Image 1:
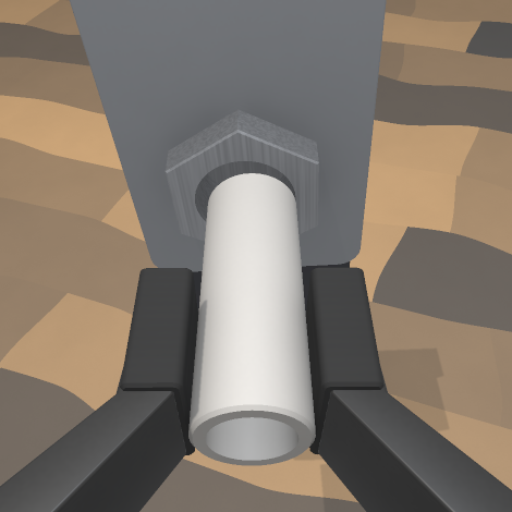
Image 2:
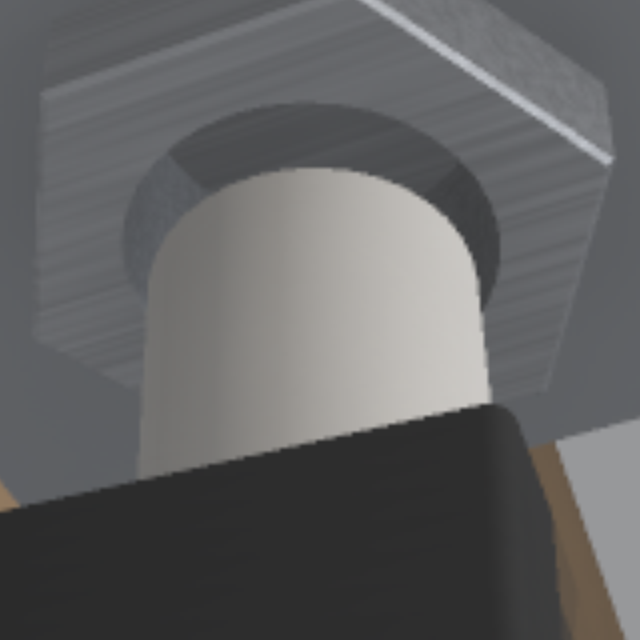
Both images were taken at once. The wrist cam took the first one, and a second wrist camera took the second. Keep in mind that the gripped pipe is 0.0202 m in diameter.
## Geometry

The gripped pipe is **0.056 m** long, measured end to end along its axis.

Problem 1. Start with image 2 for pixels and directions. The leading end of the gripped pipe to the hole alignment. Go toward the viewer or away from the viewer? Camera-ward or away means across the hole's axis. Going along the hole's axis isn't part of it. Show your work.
Image 2: tip at [313, 299], hole at [311, 256]
Image 1: tip at [252, 208], hole at [245, 201]
Let g be the gap along the axis, d the offset away from image 2's camera, and s the offset to the right in image 2
s ≈ 0.2 mm
In image 2 it looks 2.6 mm out along the axis: 0.66 g + 0.75 d = 2.6
In image 1 it looks 1.6 mm across the axis (right is positive): 0.95 d + 0.32 s = 1.6
Solving: g = 2.1 mm, d = 1.6 mm
Answer: toward
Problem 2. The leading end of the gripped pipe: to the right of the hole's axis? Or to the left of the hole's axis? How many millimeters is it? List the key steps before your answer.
Tip at [313, 299], hole at [311, 256]
Gap along the axis ≈ 2.2 mm
Pushed straight in, it lands at [313, 276]
Its miss has a component of 2.7 px to the right
Scale that way ≈ 16.18 px/mm
Offset = 2.7 / 16.18 = 0.2 mm
Answer: right, 0.2 mm
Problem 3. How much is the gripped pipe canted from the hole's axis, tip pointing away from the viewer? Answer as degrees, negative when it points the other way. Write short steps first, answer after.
Tip at [313, 299]
10 mm back along its center line: [316, 414]
If it were straight, that would be at [310, 415]
The difference has a component of 1.6 px toward the viewer
At about 12.09 px/mm, that's 1.6 / 12.09 = 0.1 mm
Its rear end leans asin(0.1 / 10) = 1° that way, so its tip points away from the viewer
Answer: 1
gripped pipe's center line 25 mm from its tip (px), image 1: [252, 292]
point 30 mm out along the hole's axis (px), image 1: [244, 305]
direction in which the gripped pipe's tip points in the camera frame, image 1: [-0.01, -0.72, 0.70]
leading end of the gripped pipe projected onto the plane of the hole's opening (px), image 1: [252, 202]
